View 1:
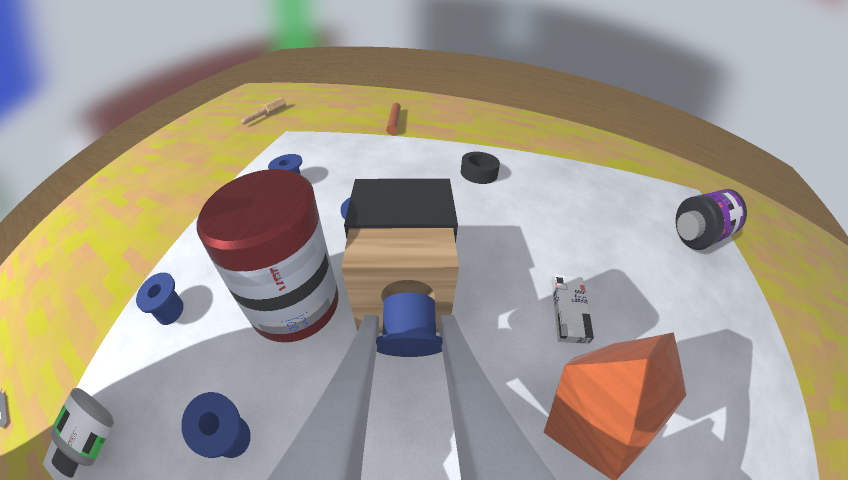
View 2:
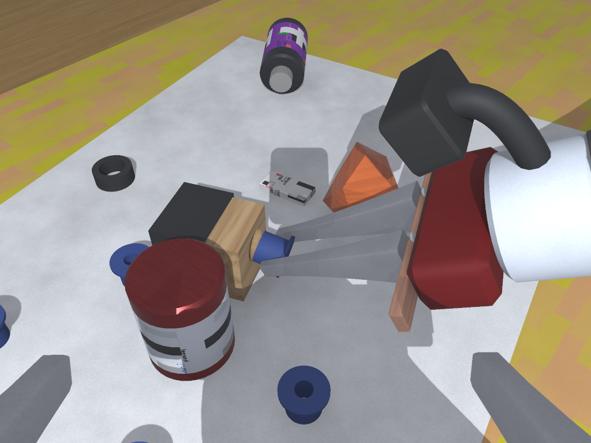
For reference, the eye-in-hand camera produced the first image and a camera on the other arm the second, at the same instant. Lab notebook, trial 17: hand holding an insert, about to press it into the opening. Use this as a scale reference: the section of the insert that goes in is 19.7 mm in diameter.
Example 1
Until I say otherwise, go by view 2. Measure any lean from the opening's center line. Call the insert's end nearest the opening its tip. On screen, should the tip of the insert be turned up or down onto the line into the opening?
down
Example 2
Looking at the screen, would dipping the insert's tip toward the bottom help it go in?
Yes
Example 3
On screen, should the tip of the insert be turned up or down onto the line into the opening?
down
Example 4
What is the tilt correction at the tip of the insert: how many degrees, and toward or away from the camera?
10° away from the camera
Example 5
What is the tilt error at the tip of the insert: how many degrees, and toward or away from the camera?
10° toward the camera
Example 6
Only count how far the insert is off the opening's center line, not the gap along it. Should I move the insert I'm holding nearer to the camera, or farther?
I should move it nearer.
